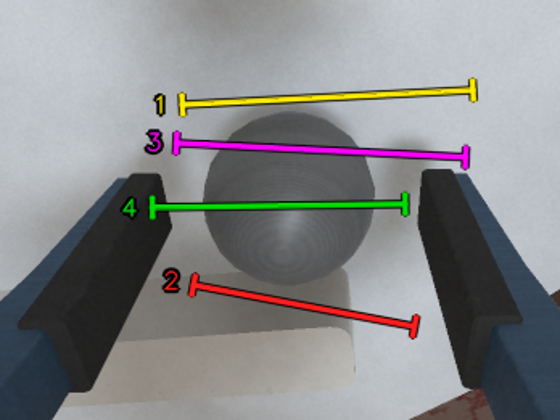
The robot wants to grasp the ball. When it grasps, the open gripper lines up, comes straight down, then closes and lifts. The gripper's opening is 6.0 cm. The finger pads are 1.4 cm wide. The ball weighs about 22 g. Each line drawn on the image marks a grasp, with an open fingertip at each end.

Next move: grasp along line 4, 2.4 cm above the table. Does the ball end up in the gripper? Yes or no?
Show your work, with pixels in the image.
Open fingertips: (152, 207) and (405, 204)
Way in: clear.
The fingers overlap it by 1.7 cm from their tips.
Width at the pads: 3.8 cm
Once gripped, the pads press on it about 10° from head-on.
Weight: about 22 g
Center of mass: (290, 195), 0.0 cm horizontally from the middle of where it's gripped
The pads can hold that.
Answer: Yes
